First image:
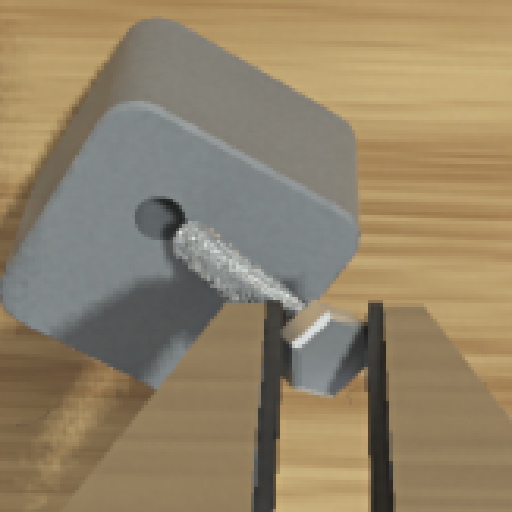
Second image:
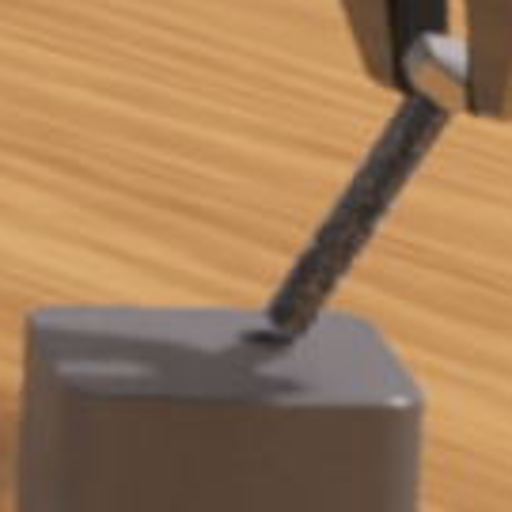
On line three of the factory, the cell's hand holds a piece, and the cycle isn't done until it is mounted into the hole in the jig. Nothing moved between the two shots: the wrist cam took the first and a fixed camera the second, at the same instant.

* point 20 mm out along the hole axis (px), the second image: (279,83)

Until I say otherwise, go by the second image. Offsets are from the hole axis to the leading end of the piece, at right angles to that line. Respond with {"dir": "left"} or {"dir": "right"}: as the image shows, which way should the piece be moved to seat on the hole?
{"dir": "left"}

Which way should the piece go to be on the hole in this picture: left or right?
left
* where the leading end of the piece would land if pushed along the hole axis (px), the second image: (282,349)

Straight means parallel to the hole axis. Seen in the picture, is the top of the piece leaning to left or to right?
right
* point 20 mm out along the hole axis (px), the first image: (133,358)

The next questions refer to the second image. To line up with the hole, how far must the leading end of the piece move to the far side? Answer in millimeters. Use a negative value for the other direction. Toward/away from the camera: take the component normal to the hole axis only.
3
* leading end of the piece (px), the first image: (191,241)

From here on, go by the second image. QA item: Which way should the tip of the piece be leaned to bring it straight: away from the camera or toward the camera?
The tip should be leaned 14° toward the camera.
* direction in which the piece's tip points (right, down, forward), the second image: [-0.48, 0.82, 0.32]
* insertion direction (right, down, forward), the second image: [-0.04, 1.00, 0.08]
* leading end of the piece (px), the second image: (283,322)
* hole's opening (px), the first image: (160,219)
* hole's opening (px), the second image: (265,338)
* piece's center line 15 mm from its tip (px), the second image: (384,173)
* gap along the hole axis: 2 mm
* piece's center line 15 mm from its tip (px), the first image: (265,302)
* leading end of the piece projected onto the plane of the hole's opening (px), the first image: (193,229)
